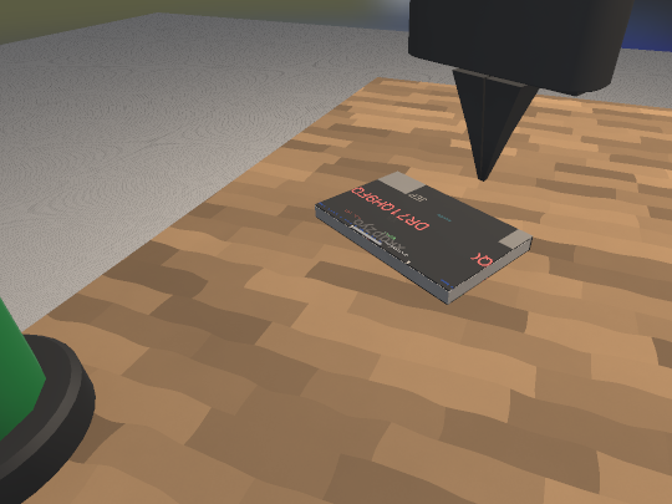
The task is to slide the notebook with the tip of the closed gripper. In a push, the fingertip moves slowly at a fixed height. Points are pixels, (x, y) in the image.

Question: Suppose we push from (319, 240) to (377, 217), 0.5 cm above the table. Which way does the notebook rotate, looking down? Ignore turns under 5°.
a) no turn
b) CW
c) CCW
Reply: b

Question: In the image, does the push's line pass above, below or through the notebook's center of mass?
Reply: Above it

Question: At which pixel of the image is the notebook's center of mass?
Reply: (418, 226)

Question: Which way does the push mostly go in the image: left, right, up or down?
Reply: right
